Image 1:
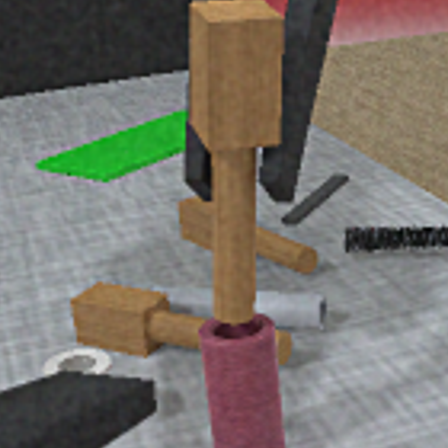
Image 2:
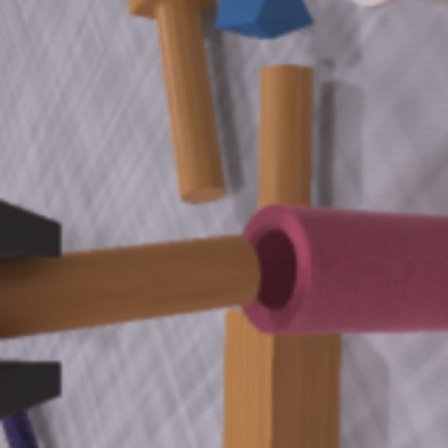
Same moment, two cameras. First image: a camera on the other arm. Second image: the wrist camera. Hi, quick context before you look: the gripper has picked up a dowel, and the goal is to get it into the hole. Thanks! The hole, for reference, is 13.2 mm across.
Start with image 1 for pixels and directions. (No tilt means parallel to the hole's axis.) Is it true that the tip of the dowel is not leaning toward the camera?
Yes

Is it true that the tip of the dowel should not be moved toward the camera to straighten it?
No

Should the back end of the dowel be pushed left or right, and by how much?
Left, 5°

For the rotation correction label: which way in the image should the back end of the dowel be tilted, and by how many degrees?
Left, 5°

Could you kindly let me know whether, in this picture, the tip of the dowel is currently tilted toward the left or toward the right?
The tip is tilted toward the left.
